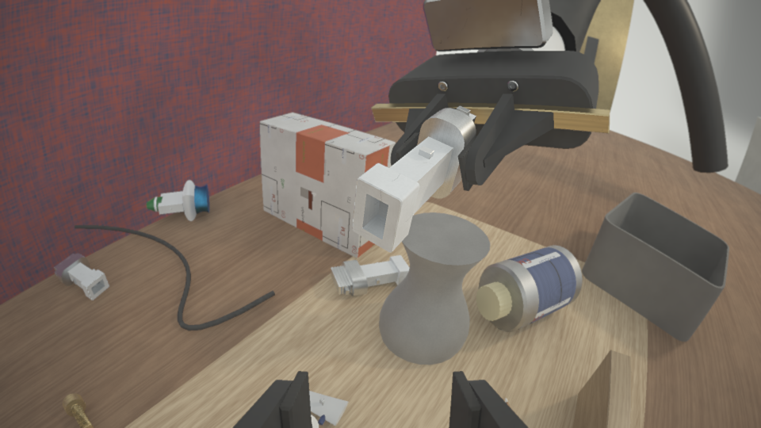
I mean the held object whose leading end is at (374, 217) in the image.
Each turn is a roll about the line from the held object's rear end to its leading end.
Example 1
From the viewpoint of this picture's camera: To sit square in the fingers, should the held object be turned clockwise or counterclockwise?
counterclockwise
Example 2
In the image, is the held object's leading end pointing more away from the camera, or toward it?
toward
